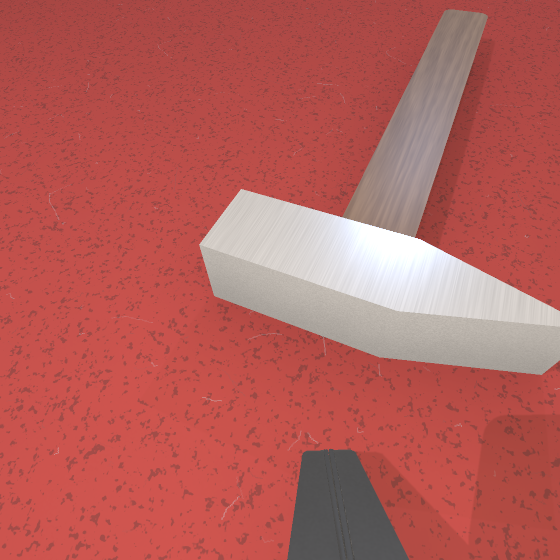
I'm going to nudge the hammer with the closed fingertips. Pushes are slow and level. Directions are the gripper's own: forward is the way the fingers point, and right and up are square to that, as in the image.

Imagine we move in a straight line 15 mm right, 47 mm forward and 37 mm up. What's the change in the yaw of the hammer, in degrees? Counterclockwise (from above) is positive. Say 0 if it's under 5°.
0
